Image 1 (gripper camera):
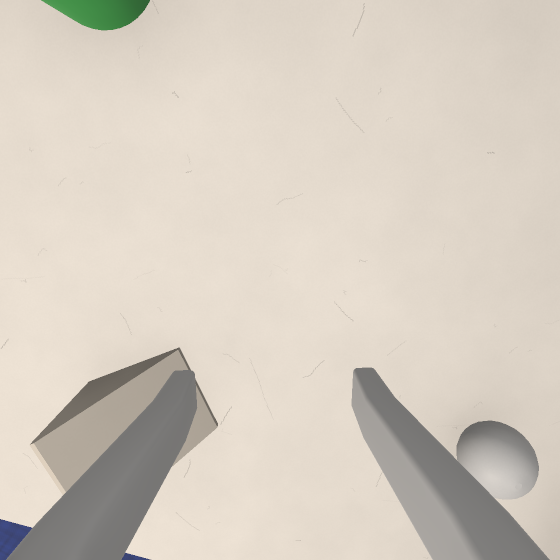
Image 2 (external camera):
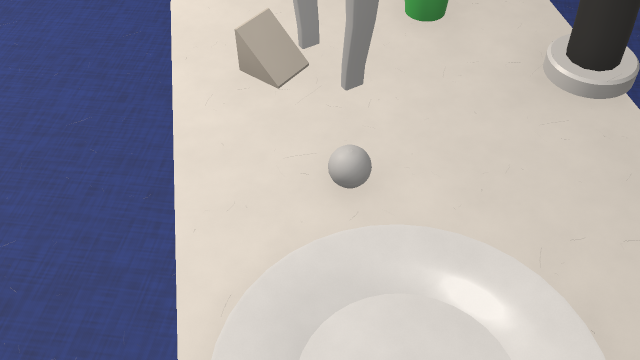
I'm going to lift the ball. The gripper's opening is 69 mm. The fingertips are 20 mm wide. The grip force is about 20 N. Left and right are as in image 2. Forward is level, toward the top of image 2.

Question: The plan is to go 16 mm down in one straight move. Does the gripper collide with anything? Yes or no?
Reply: No
